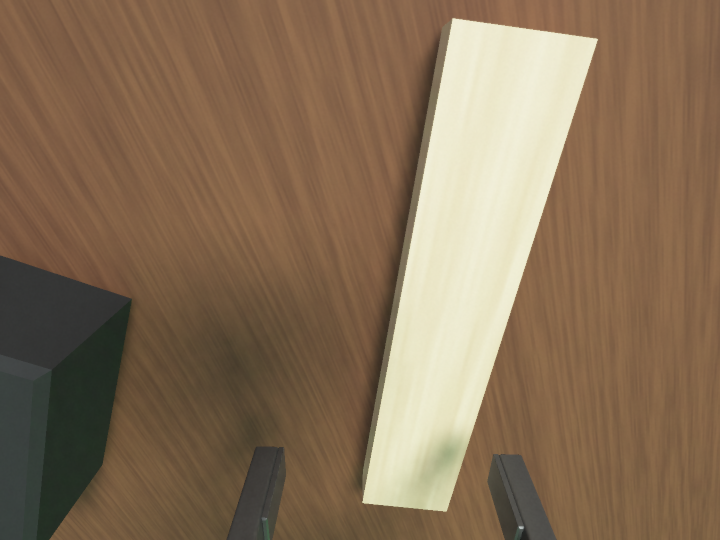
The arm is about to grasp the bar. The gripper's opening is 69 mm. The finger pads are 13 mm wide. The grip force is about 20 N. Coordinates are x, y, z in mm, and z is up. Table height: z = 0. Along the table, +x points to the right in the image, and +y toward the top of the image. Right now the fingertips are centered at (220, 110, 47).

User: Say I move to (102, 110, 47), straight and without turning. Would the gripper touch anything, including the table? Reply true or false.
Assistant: true

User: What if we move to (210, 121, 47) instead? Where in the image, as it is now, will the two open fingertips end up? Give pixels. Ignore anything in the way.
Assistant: (250, 435) and (461, 442)

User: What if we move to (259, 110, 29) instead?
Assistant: (396, 423) and (580, 429)

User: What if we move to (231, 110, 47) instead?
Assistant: (316, 461) and (521, 467)

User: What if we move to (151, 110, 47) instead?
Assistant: (84, 457) and (285, 463)

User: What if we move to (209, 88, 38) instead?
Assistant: (264, 483) and (446, 489)

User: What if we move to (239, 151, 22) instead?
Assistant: (342, 317) and (539, 323)
